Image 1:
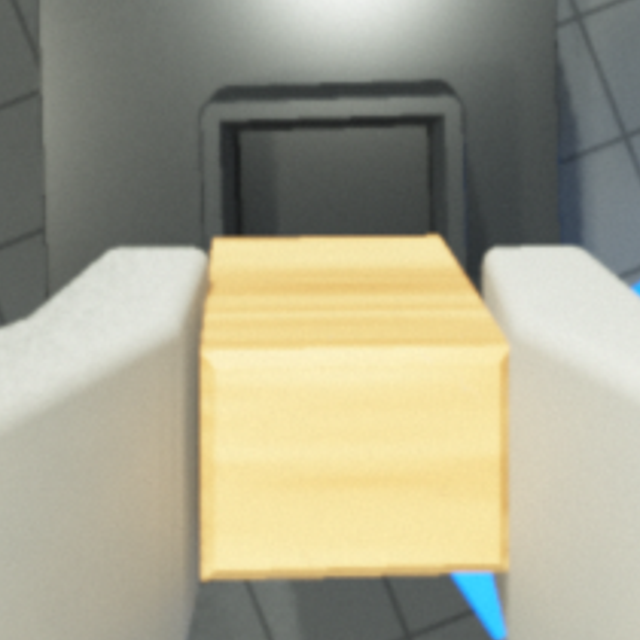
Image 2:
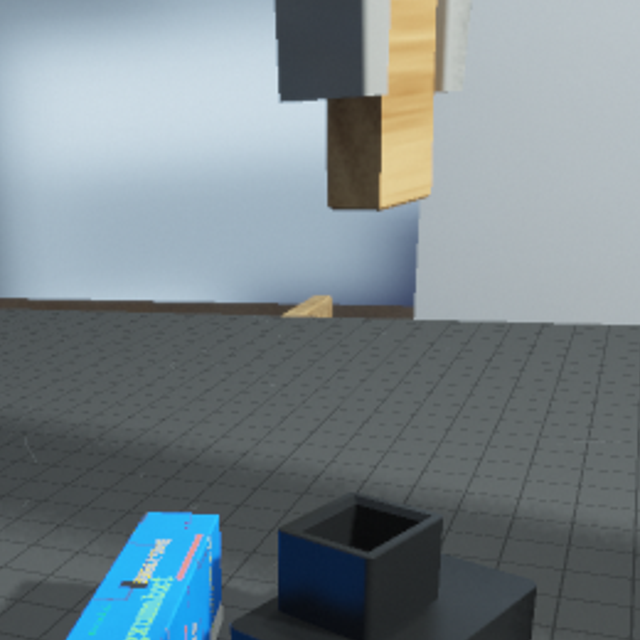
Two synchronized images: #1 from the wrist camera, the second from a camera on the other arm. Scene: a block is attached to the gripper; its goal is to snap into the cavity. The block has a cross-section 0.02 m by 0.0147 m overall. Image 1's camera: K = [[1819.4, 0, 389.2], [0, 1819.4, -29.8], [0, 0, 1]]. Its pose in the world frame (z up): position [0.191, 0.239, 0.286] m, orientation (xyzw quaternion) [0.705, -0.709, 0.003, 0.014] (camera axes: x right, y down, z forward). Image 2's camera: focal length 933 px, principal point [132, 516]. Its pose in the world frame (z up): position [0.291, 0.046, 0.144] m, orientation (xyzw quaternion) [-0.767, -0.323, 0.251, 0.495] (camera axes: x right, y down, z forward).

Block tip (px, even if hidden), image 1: [326, 318]
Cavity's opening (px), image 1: [334, 210]
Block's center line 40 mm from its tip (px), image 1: [352, 439]
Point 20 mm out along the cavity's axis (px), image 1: [333, 234]
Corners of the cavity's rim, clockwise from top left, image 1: [232, 133], [431, 127], [436, 286], [237, 292]
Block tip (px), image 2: [379, 204]
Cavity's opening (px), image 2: [360, 521]
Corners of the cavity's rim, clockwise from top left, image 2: [298, 527], [356, 498], [423, 516], [366, 548]
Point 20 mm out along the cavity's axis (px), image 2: [362, 451]
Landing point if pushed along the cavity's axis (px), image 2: [368, 523]
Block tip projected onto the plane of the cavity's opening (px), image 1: [333, 192]
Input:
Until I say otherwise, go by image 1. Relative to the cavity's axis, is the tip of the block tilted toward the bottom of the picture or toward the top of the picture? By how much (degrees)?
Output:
0 deg
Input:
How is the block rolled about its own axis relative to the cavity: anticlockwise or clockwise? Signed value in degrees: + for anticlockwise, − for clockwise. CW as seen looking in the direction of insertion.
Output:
-2
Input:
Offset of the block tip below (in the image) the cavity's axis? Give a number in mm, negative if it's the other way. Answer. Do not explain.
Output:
-2.4
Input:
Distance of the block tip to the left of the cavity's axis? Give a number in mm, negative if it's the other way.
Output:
0.2
